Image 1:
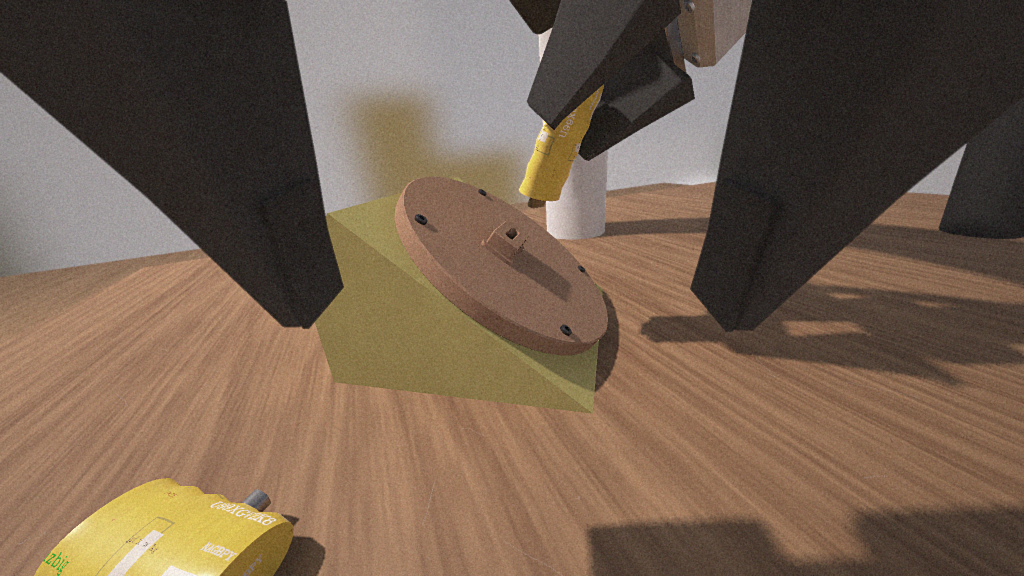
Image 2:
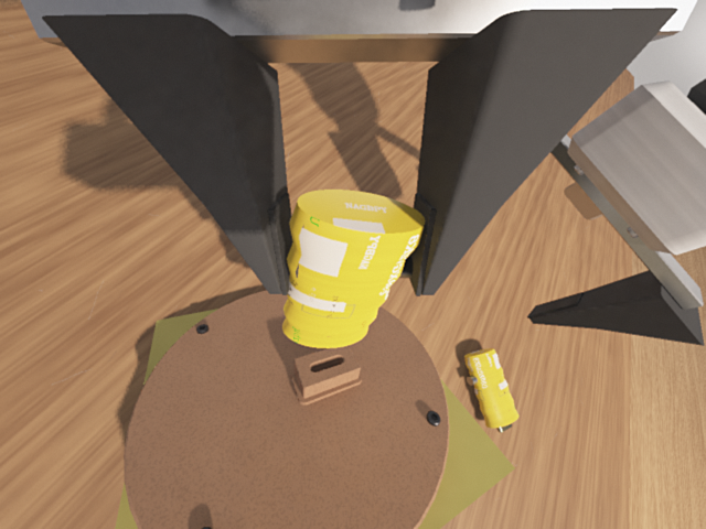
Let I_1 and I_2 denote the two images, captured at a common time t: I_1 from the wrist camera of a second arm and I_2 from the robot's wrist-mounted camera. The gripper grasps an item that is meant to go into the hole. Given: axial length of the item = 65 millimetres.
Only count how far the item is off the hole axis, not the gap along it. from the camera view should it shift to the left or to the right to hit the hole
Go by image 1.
to the left
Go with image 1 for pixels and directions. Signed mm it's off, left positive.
-1.4 mm
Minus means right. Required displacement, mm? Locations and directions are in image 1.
1.4 mm
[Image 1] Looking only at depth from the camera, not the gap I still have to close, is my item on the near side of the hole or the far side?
It's on the far side.
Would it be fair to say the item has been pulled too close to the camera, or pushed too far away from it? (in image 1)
pushed
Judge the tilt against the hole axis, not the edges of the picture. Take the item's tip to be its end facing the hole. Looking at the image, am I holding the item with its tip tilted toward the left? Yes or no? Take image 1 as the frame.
No
